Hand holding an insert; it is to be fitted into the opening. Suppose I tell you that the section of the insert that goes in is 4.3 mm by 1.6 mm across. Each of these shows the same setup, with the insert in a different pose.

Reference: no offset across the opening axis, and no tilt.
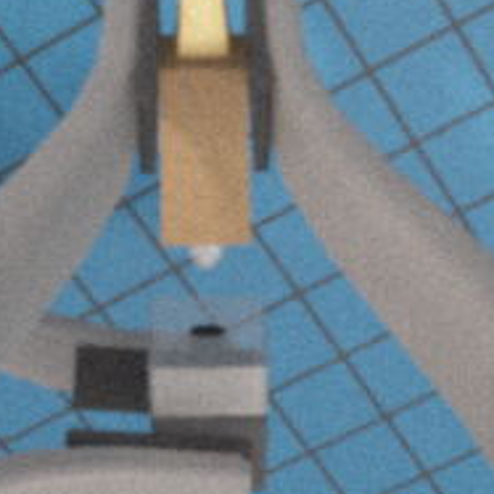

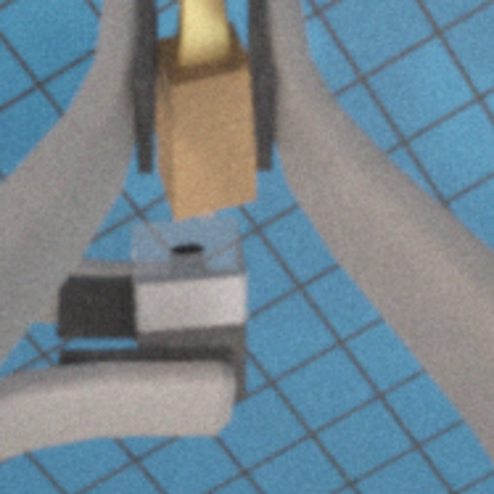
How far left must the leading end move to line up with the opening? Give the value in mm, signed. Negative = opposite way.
2.8
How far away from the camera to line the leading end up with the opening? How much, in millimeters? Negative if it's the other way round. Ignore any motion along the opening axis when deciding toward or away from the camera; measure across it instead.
2.7
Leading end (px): (207, 216)
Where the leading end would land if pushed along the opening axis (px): (207, 261)

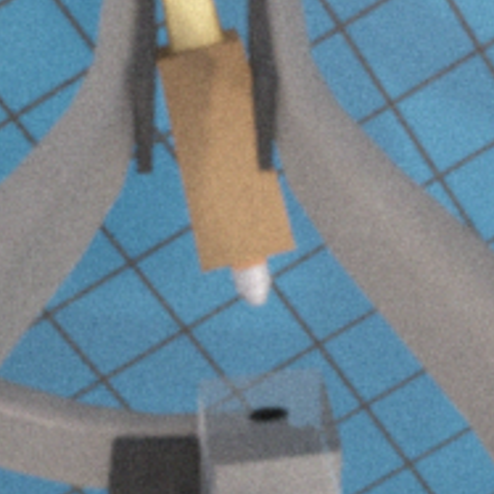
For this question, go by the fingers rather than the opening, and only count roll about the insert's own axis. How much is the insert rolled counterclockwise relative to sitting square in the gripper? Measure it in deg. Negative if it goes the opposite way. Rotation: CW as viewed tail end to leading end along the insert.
4
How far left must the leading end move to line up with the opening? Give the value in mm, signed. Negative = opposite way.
-1.3
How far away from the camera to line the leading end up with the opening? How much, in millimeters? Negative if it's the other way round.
-5.2
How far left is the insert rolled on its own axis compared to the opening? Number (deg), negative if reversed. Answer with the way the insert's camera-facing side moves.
1
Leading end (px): (258, 303)
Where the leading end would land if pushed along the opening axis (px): (257, 379)

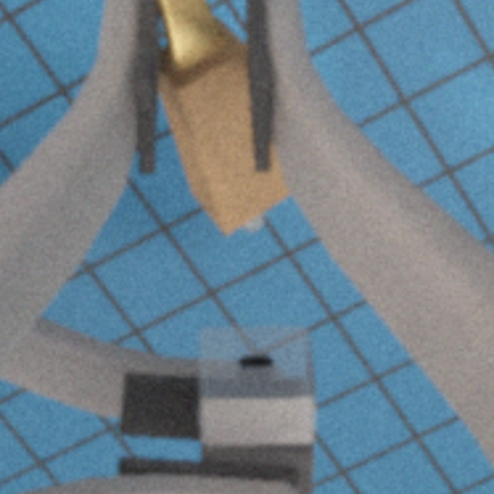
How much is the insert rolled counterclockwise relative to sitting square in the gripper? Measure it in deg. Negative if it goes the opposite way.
29
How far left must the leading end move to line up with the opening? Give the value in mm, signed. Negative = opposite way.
0.0
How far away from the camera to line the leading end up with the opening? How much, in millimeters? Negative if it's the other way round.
-5.0
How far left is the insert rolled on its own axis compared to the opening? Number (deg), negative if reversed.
-28
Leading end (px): (256, 227)
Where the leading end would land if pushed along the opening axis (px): (256, 333)

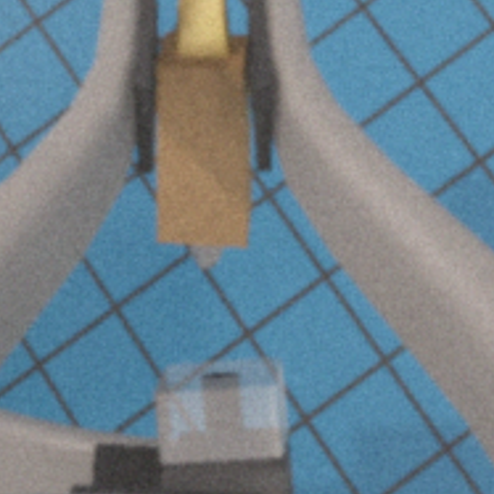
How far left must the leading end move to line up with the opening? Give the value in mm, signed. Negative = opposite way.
-0.3
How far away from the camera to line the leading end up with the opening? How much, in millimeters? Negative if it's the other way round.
1.1
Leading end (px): (206, 266)
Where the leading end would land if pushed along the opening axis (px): (217, 377)

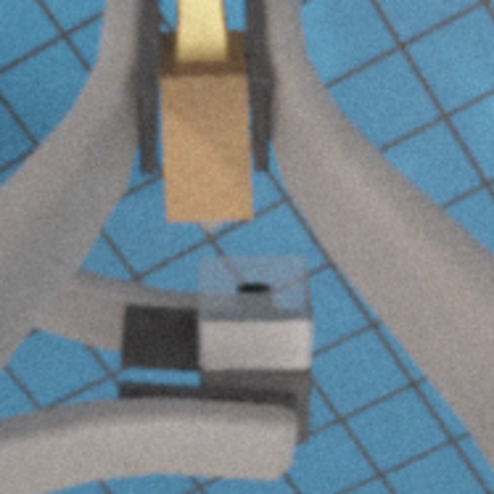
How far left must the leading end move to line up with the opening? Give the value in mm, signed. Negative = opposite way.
-5.8
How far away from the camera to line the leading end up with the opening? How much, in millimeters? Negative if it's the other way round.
0.2
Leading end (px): (210, 229)
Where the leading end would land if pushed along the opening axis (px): (211, 289)

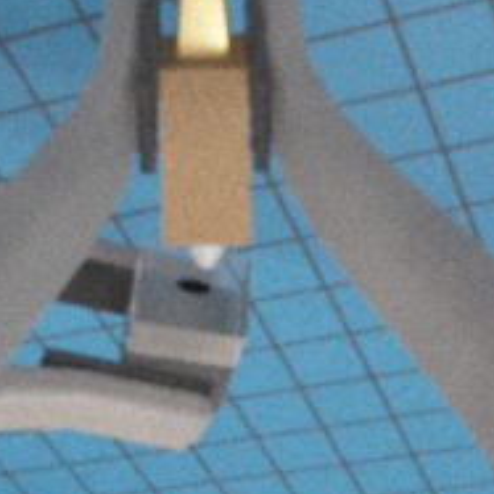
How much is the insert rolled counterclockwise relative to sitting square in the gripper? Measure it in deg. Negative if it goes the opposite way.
0
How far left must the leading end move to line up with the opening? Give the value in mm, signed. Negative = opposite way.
0.9
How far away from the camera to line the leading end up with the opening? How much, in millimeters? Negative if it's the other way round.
2.9
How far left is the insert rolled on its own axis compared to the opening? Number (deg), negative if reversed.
-3
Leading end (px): (206, 266)
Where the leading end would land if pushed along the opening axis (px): (194, 307)

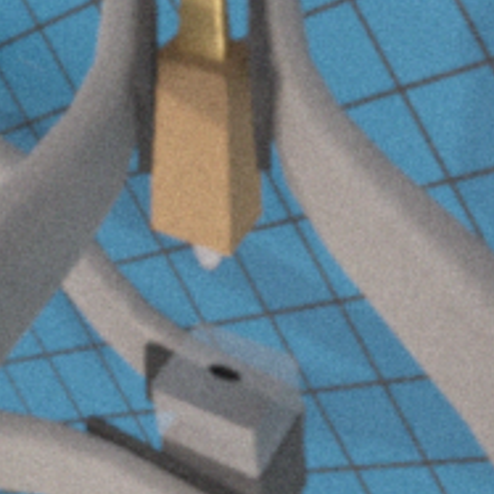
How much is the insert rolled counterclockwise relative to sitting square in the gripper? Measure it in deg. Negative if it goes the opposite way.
-29
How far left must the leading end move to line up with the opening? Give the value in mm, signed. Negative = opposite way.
-0.4
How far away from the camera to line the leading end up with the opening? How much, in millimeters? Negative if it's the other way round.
-5.0
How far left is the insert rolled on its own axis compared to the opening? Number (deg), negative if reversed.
-2
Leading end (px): (208, 266)
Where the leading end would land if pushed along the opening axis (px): (217, 344)
